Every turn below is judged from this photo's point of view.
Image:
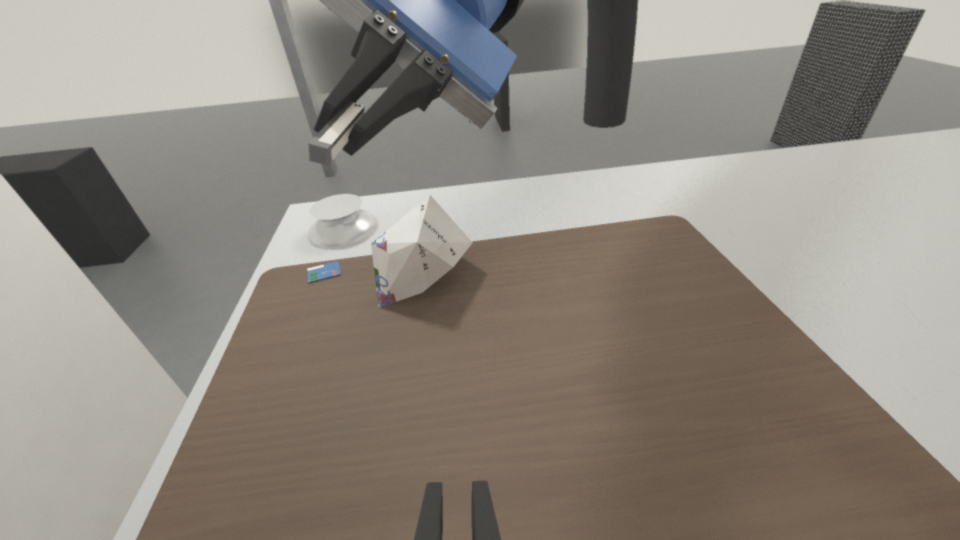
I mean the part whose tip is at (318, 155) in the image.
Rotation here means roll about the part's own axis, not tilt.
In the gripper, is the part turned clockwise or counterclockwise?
Counterclockwise
